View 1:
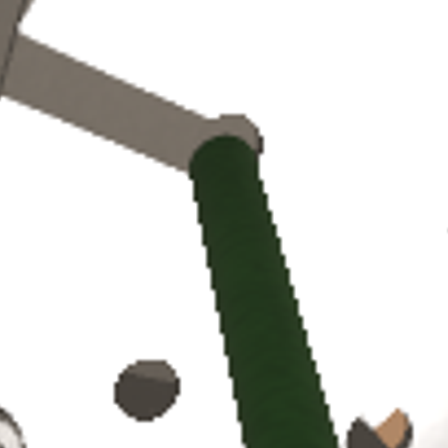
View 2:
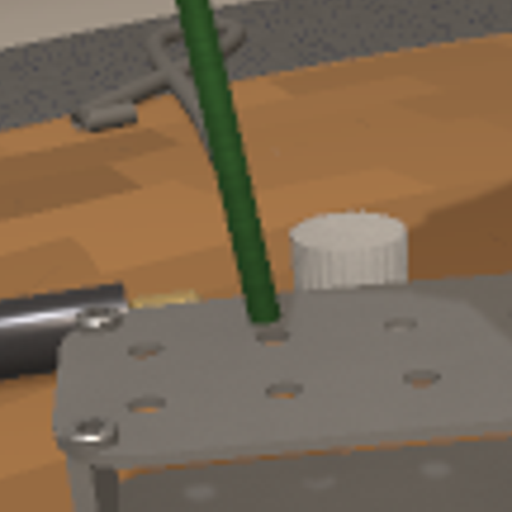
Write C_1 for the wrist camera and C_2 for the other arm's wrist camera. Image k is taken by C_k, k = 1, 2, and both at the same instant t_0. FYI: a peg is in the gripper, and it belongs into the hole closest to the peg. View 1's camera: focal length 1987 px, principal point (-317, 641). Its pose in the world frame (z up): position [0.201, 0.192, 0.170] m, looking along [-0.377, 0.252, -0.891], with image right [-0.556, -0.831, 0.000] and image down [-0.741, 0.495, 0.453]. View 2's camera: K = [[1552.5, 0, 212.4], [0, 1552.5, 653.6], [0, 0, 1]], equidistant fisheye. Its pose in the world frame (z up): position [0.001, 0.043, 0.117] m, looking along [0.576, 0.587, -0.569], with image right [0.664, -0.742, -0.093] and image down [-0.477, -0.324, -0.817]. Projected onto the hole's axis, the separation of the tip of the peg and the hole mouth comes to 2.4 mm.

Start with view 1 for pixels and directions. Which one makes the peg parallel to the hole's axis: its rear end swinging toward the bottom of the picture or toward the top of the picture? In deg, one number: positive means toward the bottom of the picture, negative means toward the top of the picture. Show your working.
Tip at (222, 167)
30 mm back along its center line: (265, 343)
If it were straight, that would be at (352, 297)
The difference has a component of 49.1 px toward the bottom of the picture
At about 17.38 px/mm, that's 49.1 / 17.38 = 2.8 mm
Its rear end leans asin(2.8 / 30) = 5° that way, so its tip points toward the top of the picture
=> -5

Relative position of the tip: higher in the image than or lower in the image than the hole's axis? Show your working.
Tip at (222, 167), hole at (227, 148)
Gap along the axis ≈ 2.4 mm
Pushed straight in, it lands at (214, 159)
Its miss has a component of 10.4 px toward the bottom of the picture
Scale that way ≈ 14.4 px/mm
Offset = 10.4 / 14.4 = 0.7 mm
=> Lower

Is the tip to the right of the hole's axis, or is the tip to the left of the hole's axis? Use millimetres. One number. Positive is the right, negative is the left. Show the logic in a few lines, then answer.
Tip at (222, 167), hole at (227, 148)
Gap along the axis ≈ 2.4 mm
Pushed straight in, it lands at (214, 159)
Its miss has a component of 12.0 px to the left
Scale that way ≈ 14.26 px/mm
Offset = 12.0 / 14.26 = 0.8 mm
=> -0.8

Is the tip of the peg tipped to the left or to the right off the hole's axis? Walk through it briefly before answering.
Tip at (222, 167)
30 mm back along its center line: (265, 343)
If it were straight, that would be at (352, 297)
The difference has a component of 77.8 px to the left
At about 17.82 px/mm, that's 77.8 / 17.82 = 4.4 mm
Its rear end leans asin(4.4 / 30) = 8° that way, so its tip points to the right
=> Right
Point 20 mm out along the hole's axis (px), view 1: (307, 224)
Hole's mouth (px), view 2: (273, 336)
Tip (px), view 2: (265, 319)
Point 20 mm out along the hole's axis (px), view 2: (262, 203)
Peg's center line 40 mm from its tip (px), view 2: (202, 44)
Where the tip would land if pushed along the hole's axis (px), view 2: (266, 335)
